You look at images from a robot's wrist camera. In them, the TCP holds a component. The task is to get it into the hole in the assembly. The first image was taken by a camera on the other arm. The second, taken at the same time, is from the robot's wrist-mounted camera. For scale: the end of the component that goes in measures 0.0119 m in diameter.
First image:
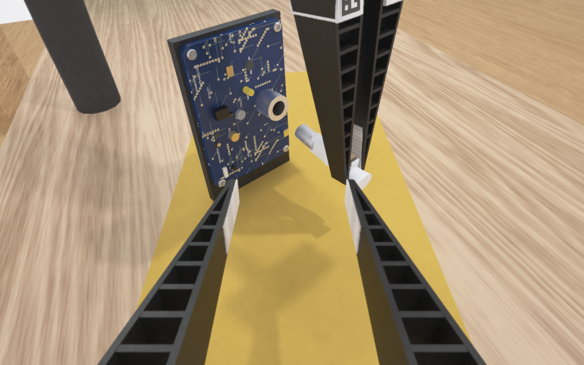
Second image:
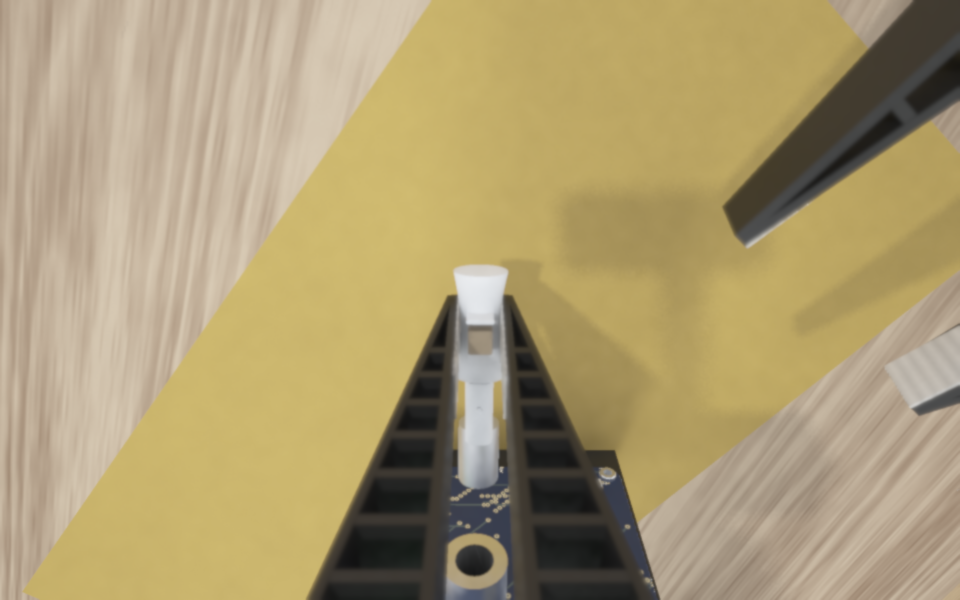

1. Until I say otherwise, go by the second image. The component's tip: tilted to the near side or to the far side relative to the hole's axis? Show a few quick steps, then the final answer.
If it were straight, the component would be seen about 47° from end-on
It's seen about 57° from end-on
Its rear end leans 57 - 47 = 10° to the far side, so its tip points to the near side
Final answer: near side
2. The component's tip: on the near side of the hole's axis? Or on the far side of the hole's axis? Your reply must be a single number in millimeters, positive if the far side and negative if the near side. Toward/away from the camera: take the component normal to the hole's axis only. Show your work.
The second image: tip at [478, 478], hole at [474, 560]
The first image: tip at [300, 130], hole at [278, 108]
Let g be the gap along the axis, d the offset away from the second image's camera, and s the offset to the right in the second image
s ≈ 1.1 mm
In the second image it looks 22.8 mm out along the axis: 0.64 g + 0.77 d = 22.8
In the first image it looks 6.3 mm across the axis (down is positive): 0.73 d + 0.69 s = 6.3
Solving: g = 26.5 mm, d = 7.6 mm
Final answer: 7.6
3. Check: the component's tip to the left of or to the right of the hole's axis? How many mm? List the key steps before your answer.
Tip at [478, 478], hole at [474, 560]
Gap along the axis ≈ 26.6 mm
Pushed straight in, it lands at [478, 540]
Its miss has a component of 3.5 px right
Scale that way ≈ 3.14 px/mm
Offset = 3.5 / 3.14 = 1.1 mm
Final answer: right, 1.1 mm
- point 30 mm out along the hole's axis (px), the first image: [304, 122]
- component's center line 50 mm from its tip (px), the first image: [348, 170]
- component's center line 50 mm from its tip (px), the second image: [480, 321]
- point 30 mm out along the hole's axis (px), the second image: [474, 487]
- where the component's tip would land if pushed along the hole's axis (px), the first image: [278, 117]
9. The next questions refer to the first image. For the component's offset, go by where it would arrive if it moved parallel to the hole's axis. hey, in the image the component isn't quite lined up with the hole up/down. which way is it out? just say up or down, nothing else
down
